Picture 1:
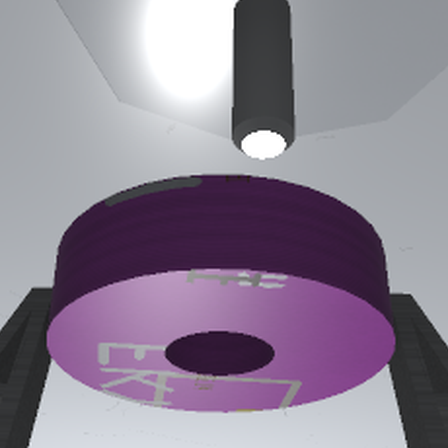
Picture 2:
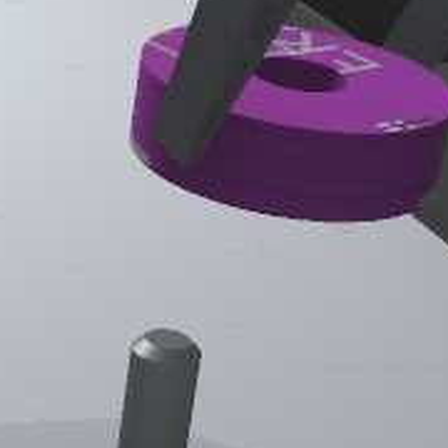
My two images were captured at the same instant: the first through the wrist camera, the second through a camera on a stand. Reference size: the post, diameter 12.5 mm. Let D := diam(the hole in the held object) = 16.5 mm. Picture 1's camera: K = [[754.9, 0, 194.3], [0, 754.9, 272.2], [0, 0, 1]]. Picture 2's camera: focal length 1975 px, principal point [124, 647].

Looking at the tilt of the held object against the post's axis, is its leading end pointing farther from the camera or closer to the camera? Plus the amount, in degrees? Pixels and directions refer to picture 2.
Farther, 1.5°
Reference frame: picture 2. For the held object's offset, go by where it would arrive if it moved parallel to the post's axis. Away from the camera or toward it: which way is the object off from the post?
toward
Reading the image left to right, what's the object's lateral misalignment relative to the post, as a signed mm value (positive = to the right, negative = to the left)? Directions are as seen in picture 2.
+15 mm
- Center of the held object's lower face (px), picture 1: [219, 271]
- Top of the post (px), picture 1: [263, 145]
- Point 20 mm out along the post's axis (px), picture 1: [264, 232]
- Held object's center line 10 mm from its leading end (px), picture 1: [219, 327]
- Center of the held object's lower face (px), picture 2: [283, 160]
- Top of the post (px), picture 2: [168, 338]
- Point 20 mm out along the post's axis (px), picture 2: [183, 230]
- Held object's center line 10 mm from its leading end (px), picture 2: [293, 101]
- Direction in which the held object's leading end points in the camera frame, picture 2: [-0.13, 0.82, 0.56]
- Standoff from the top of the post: 35 mm
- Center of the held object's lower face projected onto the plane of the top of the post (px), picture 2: [250, 353]
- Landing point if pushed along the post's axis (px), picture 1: [223, 102]
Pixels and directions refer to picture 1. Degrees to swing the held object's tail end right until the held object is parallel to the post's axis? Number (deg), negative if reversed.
-0.8
